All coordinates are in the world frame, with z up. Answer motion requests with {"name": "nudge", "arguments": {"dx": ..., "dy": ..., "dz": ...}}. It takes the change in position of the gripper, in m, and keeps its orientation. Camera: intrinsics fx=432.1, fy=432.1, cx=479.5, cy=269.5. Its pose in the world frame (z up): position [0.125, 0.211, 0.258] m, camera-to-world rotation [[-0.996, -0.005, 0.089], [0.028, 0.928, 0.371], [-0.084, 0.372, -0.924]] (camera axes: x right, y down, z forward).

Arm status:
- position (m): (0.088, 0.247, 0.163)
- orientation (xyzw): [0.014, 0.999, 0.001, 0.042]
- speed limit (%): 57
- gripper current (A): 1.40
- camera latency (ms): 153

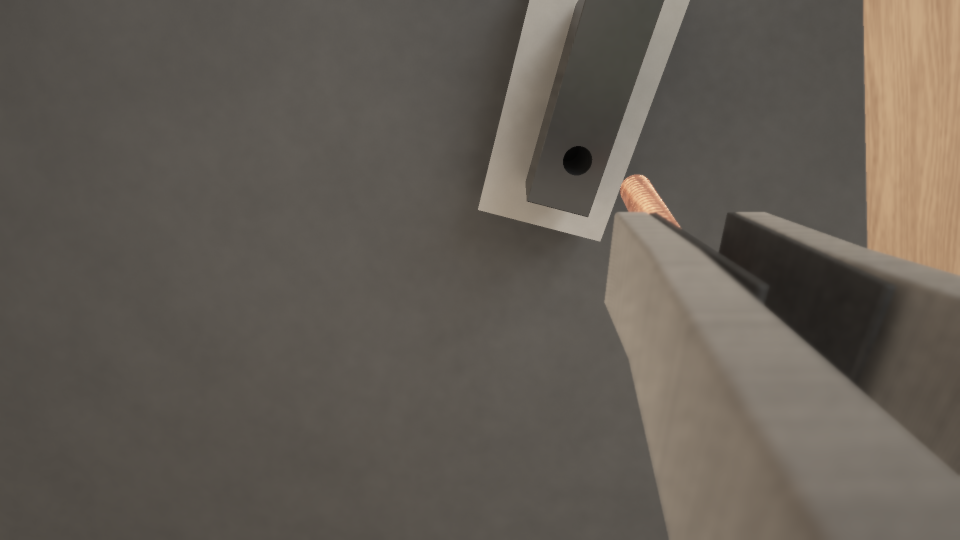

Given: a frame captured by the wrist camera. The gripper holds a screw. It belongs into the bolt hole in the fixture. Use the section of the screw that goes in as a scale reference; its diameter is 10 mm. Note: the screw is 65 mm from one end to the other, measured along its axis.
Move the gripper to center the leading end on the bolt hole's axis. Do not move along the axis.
{"name": "nudge", "arguments": {"dx": 0.015, "dy": -0.005, "dz": 0.000}}
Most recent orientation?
[0.014, 0.999, 0.001, 0.042]
